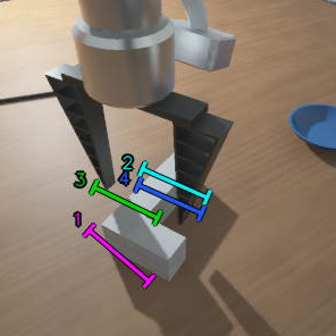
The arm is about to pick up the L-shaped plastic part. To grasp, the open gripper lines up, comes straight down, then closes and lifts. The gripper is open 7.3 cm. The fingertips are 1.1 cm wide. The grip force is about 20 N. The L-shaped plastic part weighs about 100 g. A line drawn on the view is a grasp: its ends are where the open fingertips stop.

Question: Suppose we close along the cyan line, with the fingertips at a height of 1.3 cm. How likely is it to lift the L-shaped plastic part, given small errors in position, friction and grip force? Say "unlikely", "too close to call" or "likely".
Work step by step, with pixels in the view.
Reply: Open fingertips: (142, 169) and (207, 197)
Way in: clear.
The fingers overlap it by 1.8 cm from their tips.
Width at the pads: 2.4 cm
Once gripped, the pads press on it head-on.
Weight: about 100 g
Center of mass: (156, 210), 4.0 cm horizontally from the middle of where it's gripped
The pads can hold that.
Answer: likely
